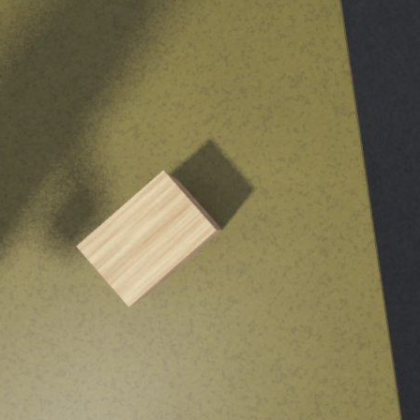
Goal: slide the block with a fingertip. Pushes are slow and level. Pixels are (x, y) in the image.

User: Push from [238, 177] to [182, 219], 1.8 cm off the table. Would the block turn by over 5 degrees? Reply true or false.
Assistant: false
